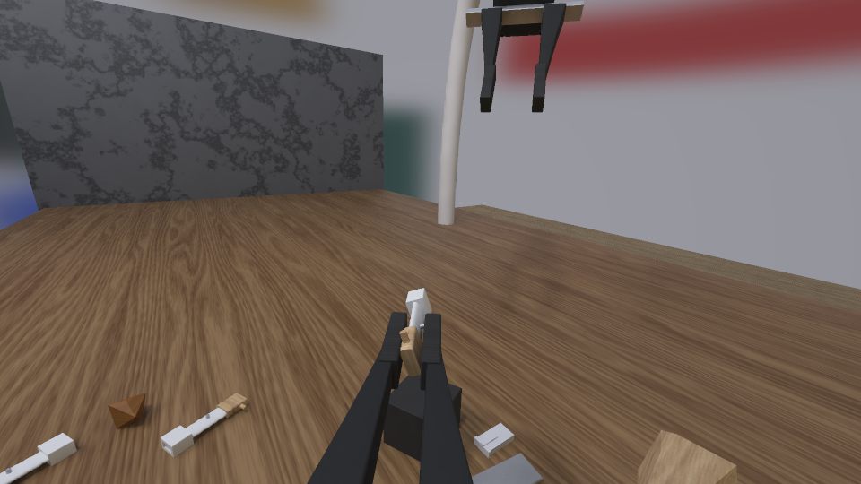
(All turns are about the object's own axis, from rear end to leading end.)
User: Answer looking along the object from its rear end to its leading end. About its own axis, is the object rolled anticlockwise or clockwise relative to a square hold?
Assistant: anticlockwise
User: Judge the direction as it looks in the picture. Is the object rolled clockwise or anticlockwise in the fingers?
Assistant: anticlockwise
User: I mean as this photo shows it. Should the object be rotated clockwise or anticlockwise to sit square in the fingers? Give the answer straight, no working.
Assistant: clockwise
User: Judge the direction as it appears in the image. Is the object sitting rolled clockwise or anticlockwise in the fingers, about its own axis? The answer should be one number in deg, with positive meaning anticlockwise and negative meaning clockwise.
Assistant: 18.7
